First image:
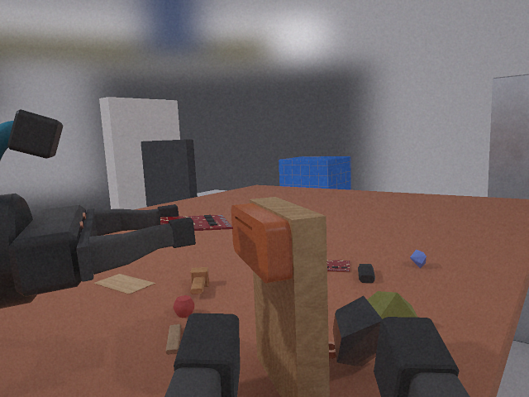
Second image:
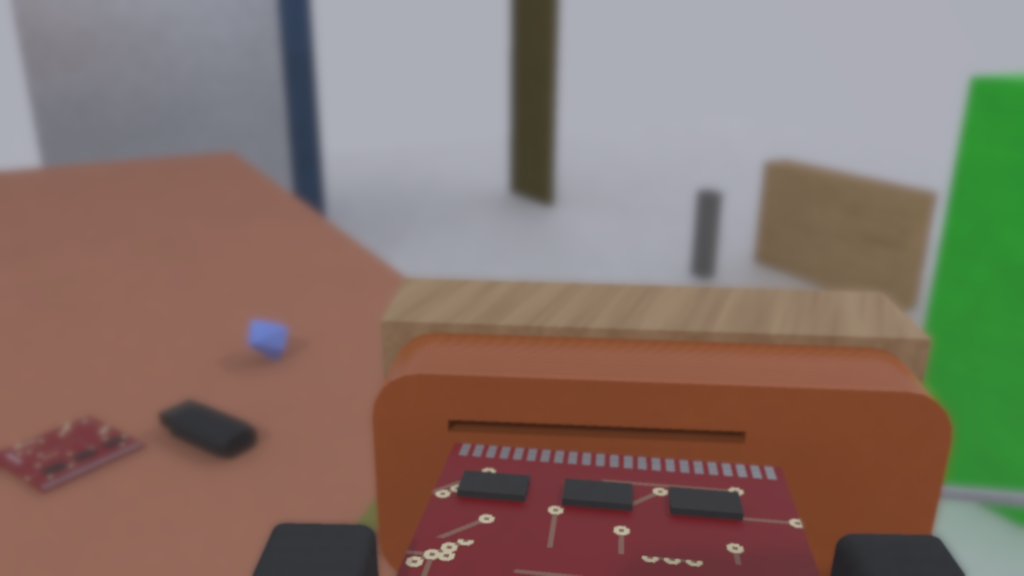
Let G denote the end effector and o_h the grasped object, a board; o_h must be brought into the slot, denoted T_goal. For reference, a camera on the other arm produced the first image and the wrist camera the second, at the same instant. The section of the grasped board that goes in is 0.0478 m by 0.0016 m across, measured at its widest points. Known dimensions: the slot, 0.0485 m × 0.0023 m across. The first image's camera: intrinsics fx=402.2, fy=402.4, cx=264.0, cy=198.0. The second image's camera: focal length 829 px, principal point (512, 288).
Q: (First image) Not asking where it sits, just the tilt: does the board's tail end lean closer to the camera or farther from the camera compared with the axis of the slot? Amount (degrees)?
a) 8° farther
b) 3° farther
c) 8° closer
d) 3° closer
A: b
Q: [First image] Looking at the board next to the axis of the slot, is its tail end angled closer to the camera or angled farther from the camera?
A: farther
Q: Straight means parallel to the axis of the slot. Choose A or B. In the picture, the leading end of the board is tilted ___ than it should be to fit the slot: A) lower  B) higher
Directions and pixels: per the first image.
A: A
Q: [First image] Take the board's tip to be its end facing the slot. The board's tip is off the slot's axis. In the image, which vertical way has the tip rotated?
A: Down
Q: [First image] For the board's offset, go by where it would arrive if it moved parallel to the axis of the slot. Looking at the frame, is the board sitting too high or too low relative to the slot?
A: Too high
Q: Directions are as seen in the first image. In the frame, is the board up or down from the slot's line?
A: It's up from the line in the frame.
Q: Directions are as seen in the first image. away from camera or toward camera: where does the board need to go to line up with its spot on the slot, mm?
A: away from camera, 3 mm
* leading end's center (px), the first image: (227, 221)
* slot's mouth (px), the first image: (242, 222)
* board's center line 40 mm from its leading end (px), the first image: (173, 223)
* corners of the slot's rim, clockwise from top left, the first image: (234, 215), (251, 227), (252, 230), (235, 218)
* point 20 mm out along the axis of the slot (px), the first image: (217, 225)
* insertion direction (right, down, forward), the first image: [0.95, -0.09, 0.31]
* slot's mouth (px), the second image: (595, 431)
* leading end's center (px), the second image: (613, 458)
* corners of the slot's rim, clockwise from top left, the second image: (447, 419), (746, 431), (744, 444), (448, 431)
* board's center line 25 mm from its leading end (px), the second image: (609, 558)
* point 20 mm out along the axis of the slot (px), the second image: (598, 502)
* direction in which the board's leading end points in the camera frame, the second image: [0.14, -0.28, 0.95]
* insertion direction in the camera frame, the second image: [0.07, -0.34, 0.94]
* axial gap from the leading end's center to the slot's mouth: 13 mm
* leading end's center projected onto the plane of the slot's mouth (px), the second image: (610, 417)
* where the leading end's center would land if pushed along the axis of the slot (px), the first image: (243, 219)
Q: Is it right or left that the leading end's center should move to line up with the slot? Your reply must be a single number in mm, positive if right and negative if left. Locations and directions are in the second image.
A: -3
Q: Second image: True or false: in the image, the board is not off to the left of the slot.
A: True
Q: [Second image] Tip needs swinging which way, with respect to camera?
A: Toward the camera.
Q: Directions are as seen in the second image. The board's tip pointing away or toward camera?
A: away
